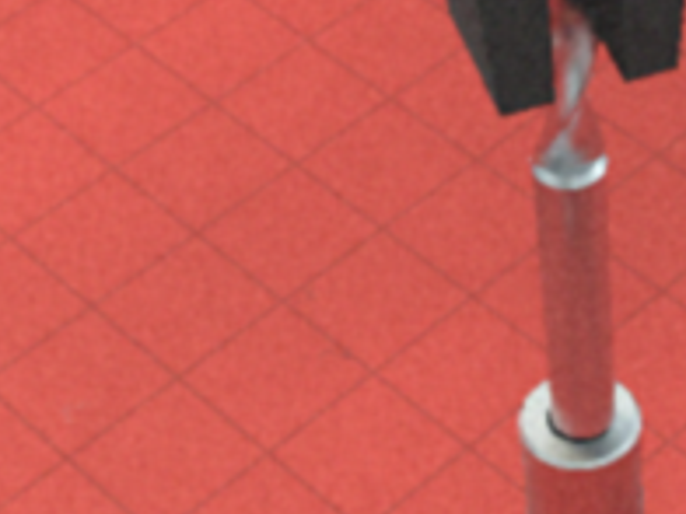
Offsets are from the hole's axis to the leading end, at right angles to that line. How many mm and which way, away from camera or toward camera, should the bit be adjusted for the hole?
0.8 mm away from the camera.

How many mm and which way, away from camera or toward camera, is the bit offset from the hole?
0.8 mm toward the camera.
